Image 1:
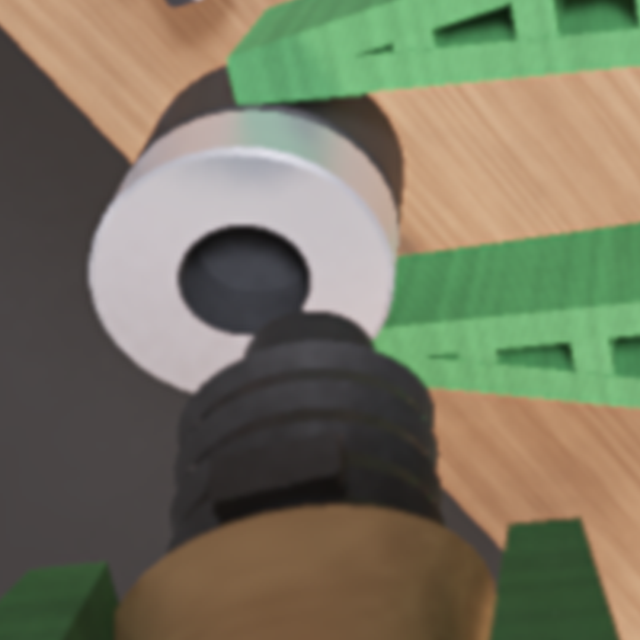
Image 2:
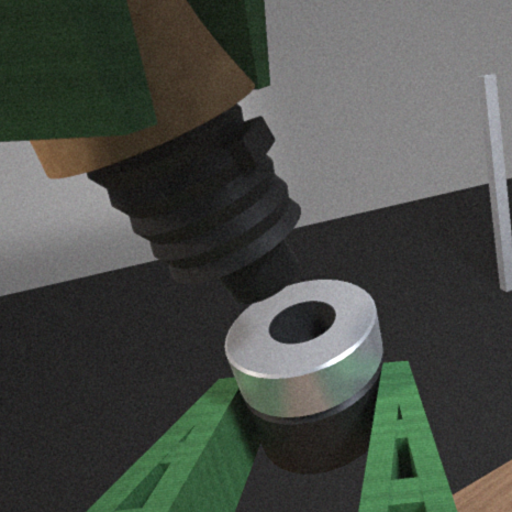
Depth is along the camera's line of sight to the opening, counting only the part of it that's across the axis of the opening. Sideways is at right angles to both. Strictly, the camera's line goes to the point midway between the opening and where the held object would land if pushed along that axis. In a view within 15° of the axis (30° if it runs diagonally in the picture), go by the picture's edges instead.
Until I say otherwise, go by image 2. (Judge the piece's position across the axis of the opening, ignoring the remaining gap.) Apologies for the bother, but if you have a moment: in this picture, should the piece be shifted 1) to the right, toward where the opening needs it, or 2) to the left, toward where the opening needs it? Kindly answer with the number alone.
1

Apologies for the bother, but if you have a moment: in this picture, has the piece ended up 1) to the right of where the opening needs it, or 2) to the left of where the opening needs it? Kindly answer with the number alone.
2

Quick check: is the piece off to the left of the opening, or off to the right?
It's off to the left.

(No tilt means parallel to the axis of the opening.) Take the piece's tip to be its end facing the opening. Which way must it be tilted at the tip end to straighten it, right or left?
left

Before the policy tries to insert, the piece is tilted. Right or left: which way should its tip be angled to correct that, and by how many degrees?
Left, 15 degrees

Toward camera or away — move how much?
6 mm away from the camera.
